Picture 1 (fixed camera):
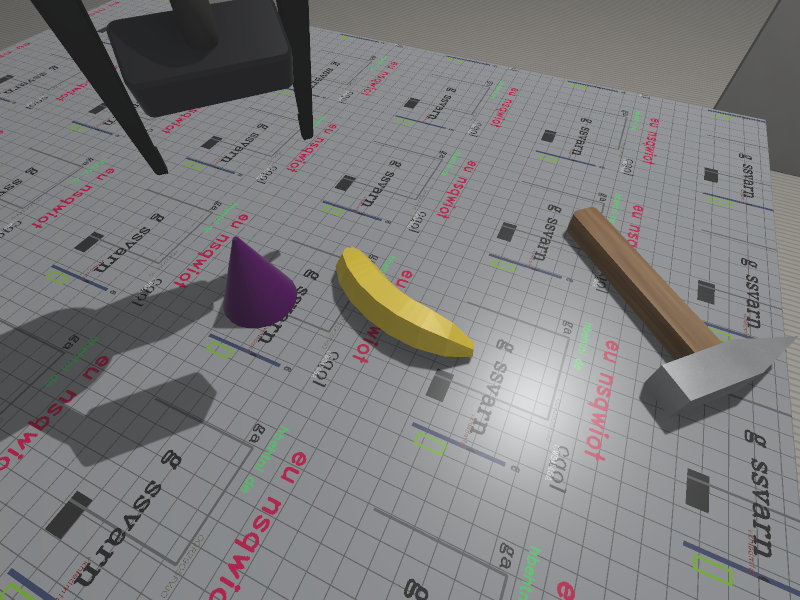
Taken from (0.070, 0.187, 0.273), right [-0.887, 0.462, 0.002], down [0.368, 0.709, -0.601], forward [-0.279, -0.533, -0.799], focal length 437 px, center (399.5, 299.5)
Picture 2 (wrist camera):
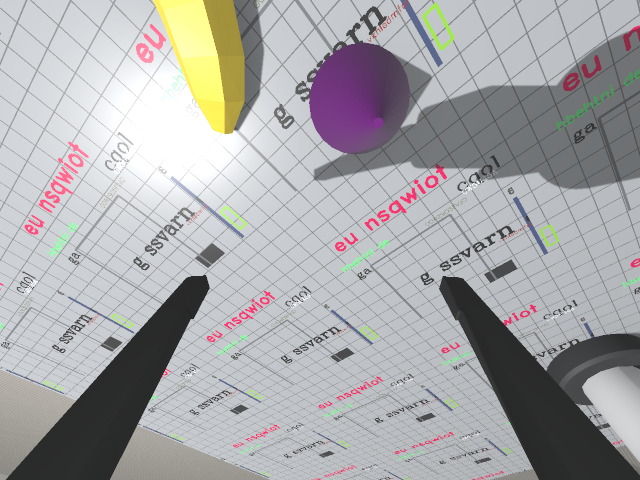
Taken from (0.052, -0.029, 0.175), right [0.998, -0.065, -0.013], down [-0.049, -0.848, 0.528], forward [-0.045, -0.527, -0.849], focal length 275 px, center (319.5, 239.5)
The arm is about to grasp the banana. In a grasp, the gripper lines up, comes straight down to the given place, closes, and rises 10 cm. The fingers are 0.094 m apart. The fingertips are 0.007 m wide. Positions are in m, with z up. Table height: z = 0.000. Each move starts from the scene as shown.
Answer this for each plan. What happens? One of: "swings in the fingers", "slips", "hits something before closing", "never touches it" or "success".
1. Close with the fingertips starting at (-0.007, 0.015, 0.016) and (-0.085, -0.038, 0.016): hits something before closing
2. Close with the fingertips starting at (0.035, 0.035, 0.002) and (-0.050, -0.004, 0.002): success
